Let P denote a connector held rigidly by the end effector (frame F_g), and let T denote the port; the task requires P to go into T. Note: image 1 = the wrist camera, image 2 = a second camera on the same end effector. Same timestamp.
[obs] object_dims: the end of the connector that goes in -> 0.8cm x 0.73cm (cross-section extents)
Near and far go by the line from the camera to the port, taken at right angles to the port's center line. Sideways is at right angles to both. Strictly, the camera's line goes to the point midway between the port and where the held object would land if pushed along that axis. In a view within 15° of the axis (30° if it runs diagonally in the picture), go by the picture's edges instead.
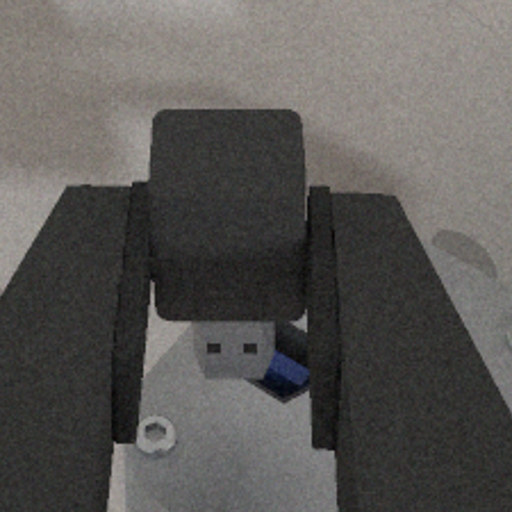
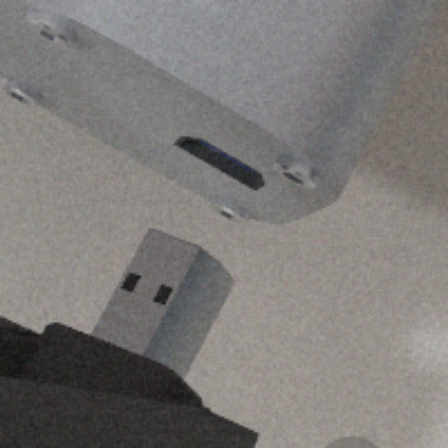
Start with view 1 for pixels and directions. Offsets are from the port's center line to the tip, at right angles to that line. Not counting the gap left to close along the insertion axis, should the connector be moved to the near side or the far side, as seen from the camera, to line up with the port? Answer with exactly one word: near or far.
far

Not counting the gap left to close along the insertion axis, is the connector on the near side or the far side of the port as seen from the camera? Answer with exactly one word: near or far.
near

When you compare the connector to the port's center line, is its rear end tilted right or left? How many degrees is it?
2° left

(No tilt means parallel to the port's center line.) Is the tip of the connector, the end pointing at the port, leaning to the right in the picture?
Yes

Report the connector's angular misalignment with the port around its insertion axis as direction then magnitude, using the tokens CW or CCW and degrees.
CCW 34

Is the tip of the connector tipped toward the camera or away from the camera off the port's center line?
away

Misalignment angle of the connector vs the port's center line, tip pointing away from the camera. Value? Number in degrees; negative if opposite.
4
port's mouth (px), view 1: [281, 359]
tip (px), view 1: [234, 347]
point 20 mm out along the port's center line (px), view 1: [288, 238]
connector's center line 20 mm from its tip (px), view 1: [229, 227]
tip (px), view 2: [188, 251]
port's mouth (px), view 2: [222, 161]
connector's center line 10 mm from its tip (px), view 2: [139, 342]
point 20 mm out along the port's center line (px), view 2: [127, 334]
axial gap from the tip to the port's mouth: 11.1 mm
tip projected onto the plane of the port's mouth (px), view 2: [242, 152]
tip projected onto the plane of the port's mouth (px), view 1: [232, 412]

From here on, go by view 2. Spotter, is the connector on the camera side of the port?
Yes

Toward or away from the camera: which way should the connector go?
Away from the camera

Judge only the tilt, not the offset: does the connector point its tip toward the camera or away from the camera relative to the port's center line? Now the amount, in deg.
4° away

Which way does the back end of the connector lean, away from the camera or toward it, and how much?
Toward the camera, 4 degrees.
